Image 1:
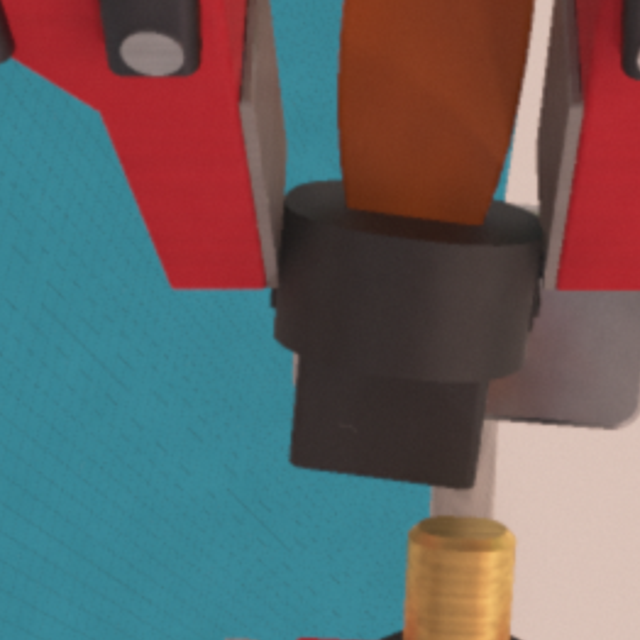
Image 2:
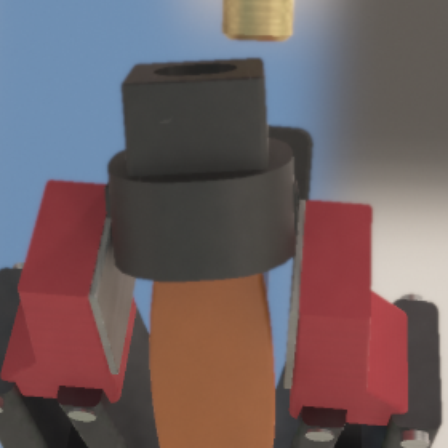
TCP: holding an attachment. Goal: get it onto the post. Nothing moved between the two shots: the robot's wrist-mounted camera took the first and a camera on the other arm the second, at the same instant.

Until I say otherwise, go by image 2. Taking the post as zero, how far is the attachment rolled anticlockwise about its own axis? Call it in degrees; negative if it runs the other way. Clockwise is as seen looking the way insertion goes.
-0.9

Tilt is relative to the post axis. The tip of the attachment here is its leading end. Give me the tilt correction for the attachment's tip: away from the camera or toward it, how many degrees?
Away from the camera, 3.3°

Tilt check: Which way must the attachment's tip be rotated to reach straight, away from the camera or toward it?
The tip must be rotated 3.3° away from the camera.

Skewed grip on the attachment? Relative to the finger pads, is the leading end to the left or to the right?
Left

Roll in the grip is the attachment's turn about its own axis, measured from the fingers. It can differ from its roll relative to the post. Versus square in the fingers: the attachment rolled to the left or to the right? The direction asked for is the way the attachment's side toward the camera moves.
Right

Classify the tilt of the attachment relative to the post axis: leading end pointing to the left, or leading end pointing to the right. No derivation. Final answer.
Left

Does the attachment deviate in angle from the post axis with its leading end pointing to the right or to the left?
Left

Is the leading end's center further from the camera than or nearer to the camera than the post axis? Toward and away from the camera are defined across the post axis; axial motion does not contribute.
Nearer

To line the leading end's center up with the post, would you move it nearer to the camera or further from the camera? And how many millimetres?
Further, 11.7 mm
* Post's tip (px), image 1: (462, 527)
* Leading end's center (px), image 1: (387, 450)
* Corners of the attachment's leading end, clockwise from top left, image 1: (309, 412), (479, 435), (474, 493), (286, 467)
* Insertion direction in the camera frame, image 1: [-0.05, 0.95, 0.31]
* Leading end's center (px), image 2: (195, 69)
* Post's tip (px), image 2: (257, 39)
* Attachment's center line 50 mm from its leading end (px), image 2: (216, 411)
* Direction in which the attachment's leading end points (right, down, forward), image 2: [-0.05, -0.99, -0.15]
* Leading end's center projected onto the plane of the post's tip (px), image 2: (196, 44)
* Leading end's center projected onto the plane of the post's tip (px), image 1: (386, 481)

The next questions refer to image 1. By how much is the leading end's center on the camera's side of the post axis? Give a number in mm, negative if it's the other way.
-12.2

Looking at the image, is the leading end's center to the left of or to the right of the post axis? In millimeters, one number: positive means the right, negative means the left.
-7.8
